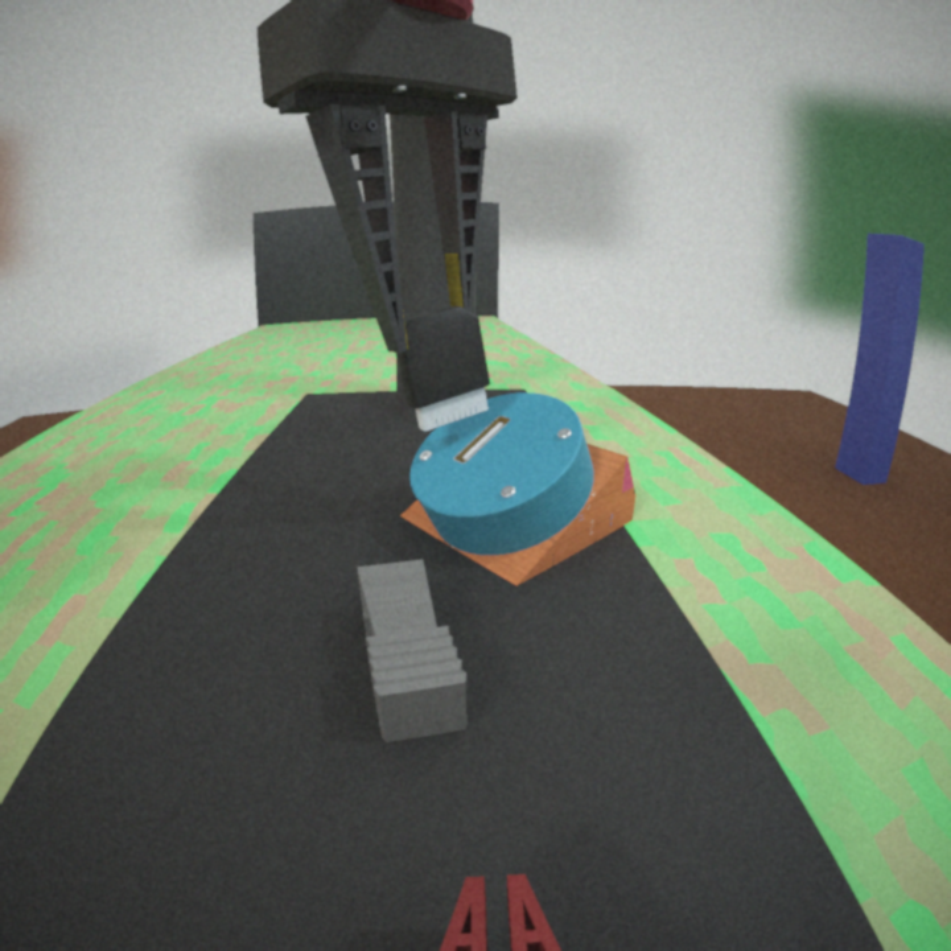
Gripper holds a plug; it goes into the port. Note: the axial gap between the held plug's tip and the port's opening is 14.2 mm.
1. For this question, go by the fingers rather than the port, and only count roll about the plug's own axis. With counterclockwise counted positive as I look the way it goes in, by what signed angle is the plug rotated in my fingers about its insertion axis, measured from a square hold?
-24°
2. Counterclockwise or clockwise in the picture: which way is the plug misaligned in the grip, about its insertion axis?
clockwise
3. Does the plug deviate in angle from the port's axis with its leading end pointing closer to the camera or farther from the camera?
Closer
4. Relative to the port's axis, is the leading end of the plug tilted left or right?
Left
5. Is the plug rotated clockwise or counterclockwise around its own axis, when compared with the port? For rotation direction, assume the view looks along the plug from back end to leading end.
Clockwise
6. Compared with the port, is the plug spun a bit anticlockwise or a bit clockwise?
clockwise
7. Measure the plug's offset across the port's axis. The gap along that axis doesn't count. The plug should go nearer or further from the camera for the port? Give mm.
Nearer, 3.9 mm.
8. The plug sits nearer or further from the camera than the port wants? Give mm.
Further, 3.9 mm.
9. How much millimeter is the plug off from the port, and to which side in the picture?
8.1 mm to the left
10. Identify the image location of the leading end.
(454, 418)
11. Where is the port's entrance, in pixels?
(482, 438)
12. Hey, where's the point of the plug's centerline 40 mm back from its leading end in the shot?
(437, 334)
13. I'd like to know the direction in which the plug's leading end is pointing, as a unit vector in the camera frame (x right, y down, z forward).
[0.17, 0.89, 0.43]
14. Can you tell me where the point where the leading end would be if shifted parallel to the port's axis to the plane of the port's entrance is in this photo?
(465, 441)
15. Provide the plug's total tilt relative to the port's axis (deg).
17 deg
